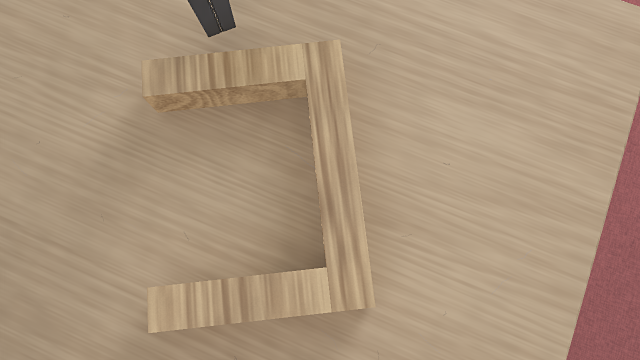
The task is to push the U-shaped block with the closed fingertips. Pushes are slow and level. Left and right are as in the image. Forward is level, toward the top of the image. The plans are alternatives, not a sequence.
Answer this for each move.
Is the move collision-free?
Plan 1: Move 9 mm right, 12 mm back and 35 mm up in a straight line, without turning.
Yes.
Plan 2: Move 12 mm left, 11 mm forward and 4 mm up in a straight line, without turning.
Yes.
